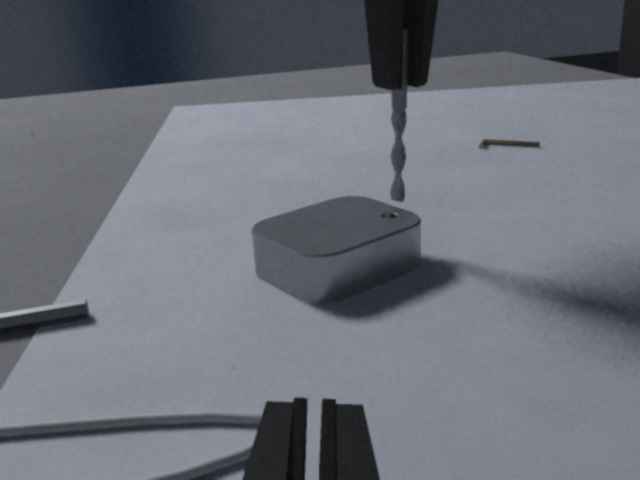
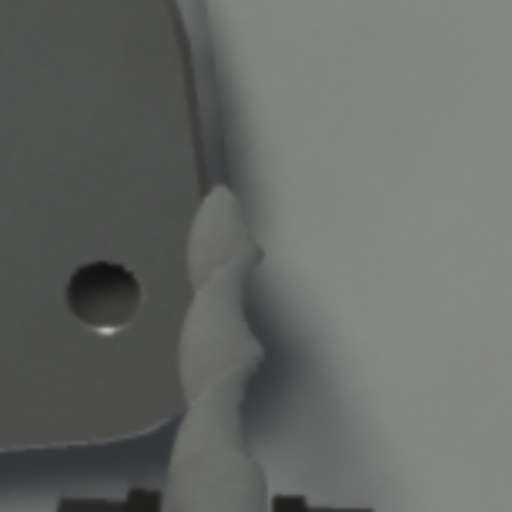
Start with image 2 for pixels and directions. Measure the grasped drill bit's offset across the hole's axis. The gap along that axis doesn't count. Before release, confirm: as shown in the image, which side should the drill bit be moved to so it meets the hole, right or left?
Left

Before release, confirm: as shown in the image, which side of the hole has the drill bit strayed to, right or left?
Right

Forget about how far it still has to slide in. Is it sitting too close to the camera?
Yes

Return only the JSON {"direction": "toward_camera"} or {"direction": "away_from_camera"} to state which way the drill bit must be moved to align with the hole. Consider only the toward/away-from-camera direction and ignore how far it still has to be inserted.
{"direction": "away_from_camera"}

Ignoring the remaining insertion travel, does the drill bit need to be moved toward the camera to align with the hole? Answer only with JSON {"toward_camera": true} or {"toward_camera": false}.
{"toward_camera": false}
